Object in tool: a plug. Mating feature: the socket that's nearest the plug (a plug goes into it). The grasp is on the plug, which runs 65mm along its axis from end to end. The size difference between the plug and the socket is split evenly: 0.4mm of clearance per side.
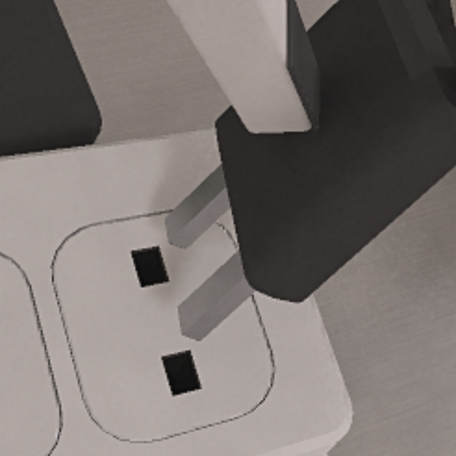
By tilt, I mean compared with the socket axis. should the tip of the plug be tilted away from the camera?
yes
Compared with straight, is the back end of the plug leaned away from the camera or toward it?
Away from the camera
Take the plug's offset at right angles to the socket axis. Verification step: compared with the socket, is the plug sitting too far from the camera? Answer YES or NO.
YES
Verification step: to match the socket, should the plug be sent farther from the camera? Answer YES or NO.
NO
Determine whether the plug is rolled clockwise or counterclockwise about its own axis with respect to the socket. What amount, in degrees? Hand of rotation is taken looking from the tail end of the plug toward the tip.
clockwise, 17°
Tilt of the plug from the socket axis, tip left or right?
left
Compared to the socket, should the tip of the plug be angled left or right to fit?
Right.
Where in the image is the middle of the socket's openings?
[165, 318]
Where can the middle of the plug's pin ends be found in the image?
[179, 279]
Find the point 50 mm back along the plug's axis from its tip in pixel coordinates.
[370, 100]
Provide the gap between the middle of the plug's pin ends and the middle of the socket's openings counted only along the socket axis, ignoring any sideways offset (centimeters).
1.3 cm
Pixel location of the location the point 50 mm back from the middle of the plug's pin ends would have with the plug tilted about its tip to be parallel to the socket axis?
[249, 136]
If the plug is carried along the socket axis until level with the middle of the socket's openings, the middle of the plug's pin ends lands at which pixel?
[165, 307]
